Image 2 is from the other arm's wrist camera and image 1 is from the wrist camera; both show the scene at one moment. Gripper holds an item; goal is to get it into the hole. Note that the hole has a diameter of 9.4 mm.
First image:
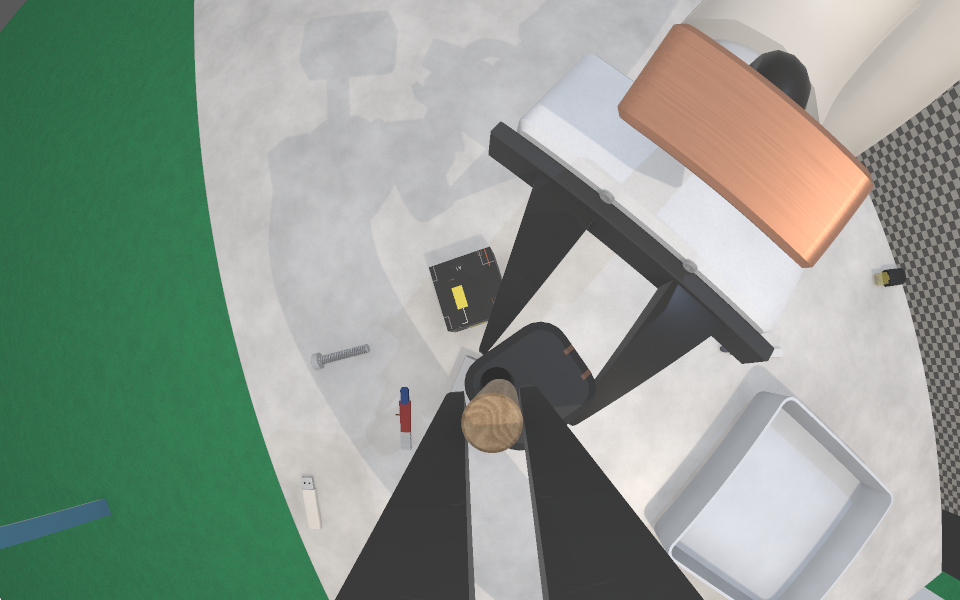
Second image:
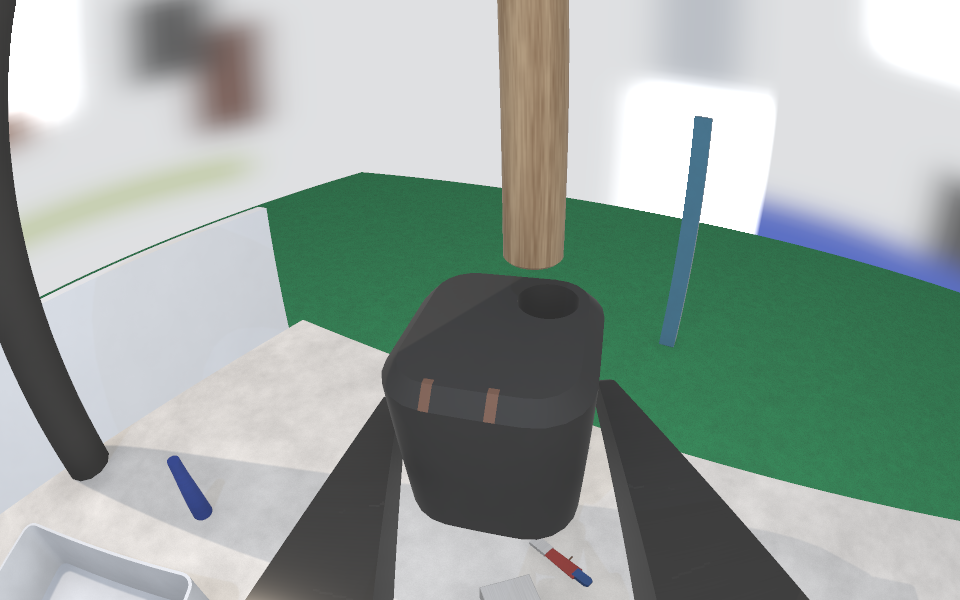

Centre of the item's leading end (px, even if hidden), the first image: [499, 395]
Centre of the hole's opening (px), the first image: [496, 384]
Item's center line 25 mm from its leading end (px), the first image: [497, 405]
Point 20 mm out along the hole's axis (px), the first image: [497, 388]
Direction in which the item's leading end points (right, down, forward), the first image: [0.06, 0.13, 0.99]
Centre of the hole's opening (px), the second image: [548, 300]
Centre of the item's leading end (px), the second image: [533, 257]
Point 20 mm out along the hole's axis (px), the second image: [550, 171]
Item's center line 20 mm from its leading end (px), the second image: [534, 118]
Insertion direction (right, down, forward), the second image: [0.06, 0.83, 0.55]
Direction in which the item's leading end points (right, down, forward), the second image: [0.04, 0.85, 0.53]
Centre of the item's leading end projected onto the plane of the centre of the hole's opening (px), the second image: [533, 295]
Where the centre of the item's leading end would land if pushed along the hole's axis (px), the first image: [499, 394]

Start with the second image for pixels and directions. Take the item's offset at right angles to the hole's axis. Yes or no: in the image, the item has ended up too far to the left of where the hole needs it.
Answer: Yes

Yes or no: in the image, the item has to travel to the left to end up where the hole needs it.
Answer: No

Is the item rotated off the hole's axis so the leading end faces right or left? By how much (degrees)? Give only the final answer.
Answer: 1 degree left

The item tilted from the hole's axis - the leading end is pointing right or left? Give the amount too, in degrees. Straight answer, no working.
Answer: 1 degree left

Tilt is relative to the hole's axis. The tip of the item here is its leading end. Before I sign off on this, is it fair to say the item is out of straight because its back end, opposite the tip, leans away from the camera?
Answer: Yes

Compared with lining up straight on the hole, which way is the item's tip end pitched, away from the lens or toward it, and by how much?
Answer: Toward the lens, 2°

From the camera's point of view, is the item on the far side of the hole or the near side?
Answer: The far side

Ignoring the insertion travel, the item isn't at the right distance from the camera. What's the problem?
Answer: It's too far from the camera.
